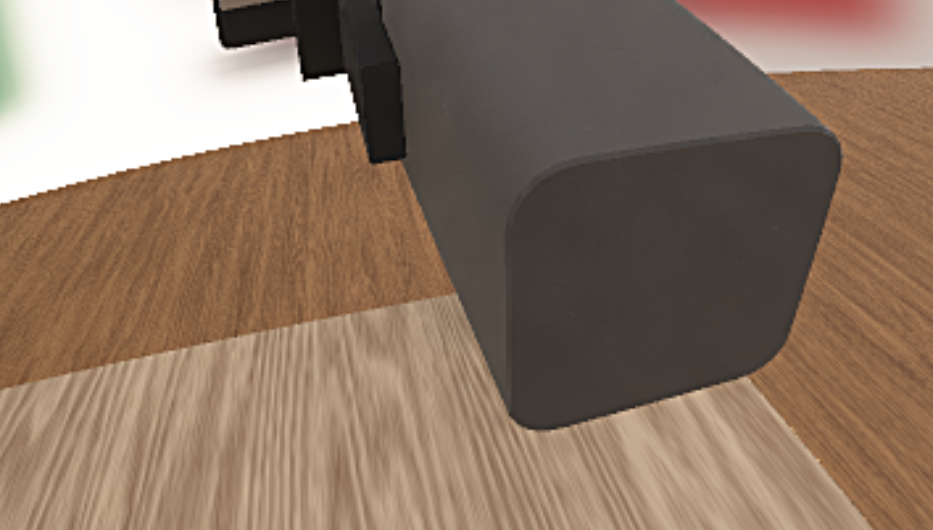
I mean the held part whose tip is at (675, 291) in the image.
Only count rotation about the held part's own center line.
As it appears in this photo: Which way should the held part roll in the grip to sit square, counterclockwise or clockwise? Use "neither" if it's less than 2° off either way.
neither

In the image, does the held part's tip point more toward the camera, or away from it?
Toward
